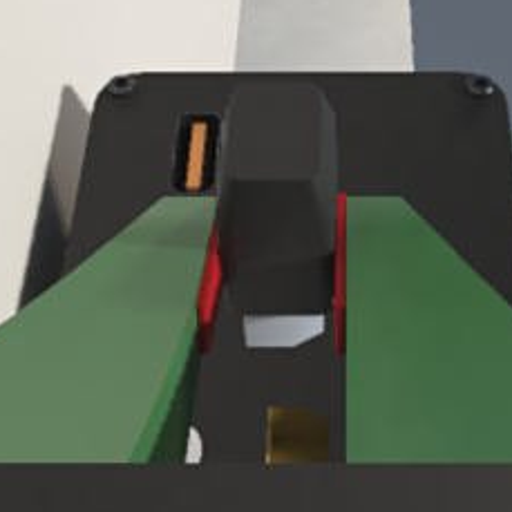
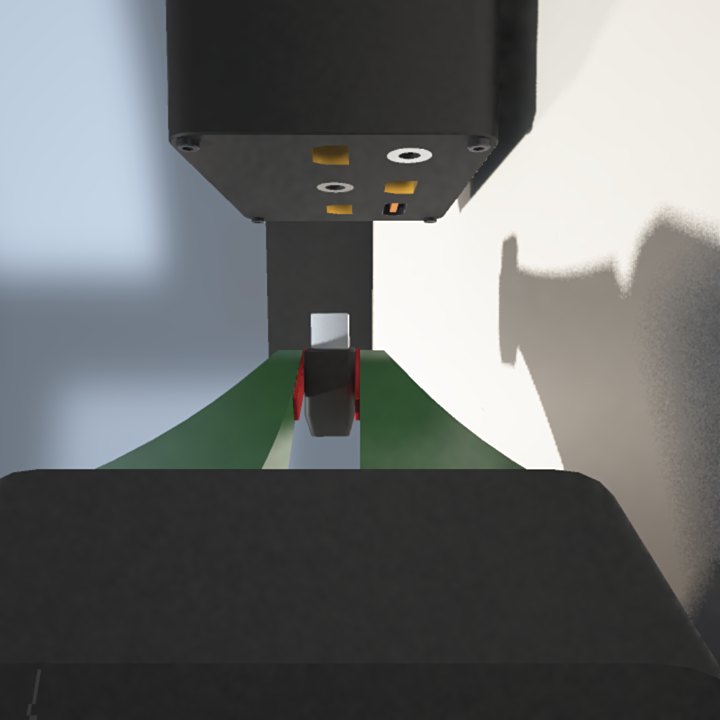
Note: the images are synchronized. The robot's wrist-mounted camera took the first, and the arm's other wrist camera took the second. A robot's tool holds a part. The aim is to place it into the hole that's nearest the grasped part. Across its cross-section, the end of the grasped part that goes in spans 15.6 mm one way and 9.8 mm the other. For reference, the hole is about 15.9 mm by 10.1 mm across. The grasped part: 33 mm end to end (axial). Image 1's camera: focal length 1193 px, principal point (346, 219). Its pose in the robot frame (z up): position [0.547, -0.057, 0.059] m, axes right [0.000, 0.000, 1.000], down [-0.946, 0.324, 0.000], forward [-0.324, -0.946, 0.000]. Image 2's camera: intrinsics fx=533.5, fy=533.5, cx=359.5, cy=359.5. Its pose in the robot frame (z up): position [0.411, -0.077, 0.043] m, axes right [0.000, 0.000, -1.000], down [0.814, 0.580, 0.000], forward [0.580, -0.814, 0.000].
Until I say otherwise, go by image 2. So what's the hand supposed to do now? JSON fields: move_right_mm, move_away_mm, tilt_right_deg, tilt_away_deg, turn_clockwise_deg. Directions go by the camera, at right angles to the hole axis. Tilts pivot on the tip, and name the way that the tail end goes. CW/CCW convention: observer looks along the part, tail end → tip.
{"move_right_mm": -0.1, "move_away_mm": 0.0, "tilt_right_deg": 0, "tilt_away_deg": 0, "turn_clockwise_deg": 0}
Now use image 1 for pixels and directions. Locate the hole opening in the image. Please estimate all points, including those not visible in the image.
(297, 451)
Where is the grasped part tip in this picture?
(286, 298)
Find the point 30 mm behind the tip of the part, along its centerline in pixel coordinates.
(275, 145)
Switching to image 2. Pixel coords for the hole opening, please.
(329, 155)
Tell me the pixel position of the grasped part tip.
(330, 313)
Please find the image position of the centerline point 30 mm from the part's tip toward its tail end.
(331, 421)
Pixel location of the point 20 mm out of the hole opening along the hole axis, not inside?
(330, 230)
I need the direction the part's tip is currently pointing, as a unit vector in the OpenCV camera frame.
[0.00, -1.00, -0.06]
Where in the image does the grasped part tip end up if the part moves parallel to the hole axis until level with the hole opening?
(330, 155)
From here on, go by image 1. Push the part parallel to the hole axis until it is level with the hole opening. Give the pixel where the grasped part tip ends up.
(297, 451)
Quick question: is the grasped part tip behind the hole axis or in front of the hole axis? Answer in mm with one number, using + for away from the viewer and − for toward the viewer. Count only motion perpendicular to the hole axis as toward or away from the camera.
0.0
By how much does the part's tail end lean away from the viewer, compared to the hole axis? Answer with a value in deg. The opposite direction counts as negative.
0
